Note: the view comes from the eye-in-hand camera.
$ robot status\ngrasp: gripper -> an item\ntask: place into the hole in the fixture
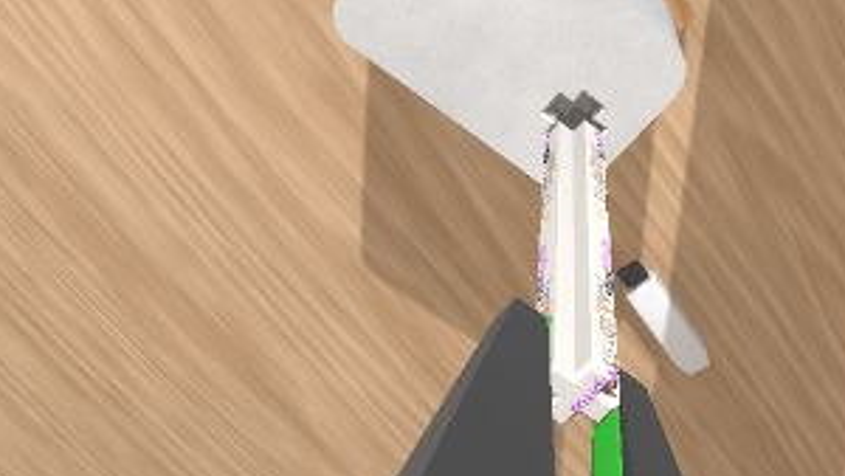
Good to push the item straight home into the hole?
Yes. It's lined up and straight, so guide it straight in.
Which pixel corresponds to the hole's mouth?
[574, 121]
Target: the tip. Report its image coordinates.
[574, 144]
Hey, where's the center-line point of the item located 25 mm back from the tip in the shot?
[575, 195]
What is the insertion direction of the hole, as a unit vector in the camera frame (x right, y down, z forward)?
[0.00, -0.58, 0.81]
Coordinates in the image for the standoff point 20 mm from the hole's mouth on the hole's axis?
[574, 157]
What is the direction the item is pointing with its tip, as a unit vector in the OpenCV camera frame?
[0.00, -0.58, 0.81]
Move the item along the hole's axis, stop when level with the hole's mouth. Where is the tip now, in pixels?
[574, 121]
